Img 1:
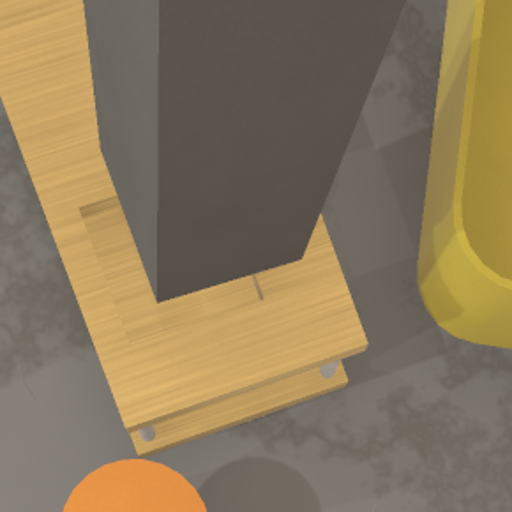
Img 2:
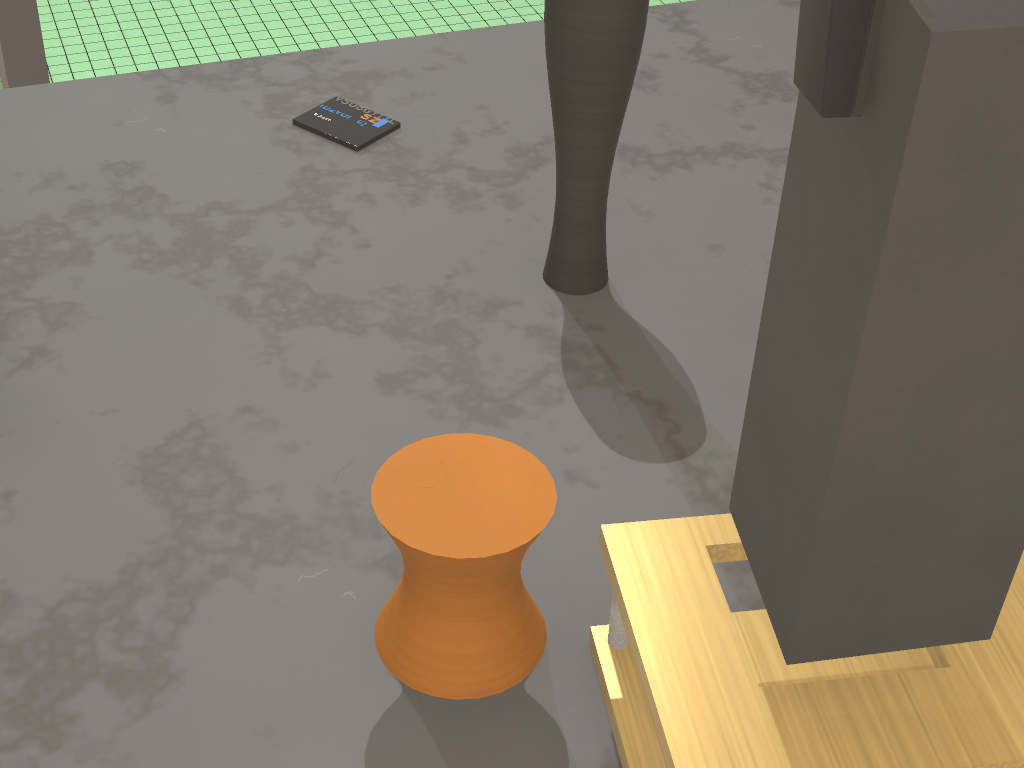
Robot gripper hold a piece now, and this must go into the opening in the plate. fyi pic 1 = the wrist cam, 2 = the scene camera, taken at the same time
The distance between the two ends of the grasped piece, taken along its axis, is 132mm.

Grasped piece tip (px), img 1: [203, 205]
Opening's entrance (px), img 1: [172, 254]
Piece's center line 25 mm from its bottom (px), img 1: [210, 144]
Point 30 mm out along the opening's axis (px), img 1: [164, 192]
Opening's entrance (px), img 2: [823, 603]
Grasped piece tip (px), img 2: [854, 571]
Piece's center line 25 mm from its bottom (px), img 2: [877, 483]
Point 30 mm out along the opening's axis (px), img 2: [848, 498]
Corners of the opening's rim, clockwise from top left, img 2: [705, 545], [880, 529], [951, 666], [759, 687]
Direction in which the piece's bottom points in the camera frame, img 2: [-0.02, 0.74, 0.68]
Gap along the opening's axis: 19 mm
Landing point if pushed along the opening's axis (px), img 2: [837, 637]
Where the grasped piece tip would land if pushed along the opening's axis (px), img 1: [204, 244]
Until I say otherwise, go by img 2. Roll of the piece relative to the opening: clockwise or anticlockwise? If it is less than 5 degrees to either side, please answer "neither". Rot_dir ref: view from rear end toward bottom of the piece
neither
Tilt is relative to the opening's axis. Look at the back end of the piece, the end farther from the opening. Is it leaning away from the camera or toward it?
Toward it
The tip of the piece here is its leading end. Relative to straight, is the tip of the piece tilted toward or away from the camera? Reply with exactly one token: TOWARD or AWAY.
AWAY
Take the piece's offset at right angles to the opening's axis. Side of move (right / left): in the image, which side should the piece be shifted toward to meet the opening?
Left
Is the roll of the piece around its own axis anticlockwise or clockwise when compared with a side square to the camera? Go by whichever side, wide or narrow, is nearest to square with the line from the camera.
Anticlockwise
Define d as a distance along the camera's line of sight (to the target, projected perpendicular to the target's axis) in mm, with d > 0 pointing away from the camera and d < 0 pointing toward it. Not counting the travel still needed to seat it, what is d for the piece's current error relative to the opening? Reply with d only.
-9
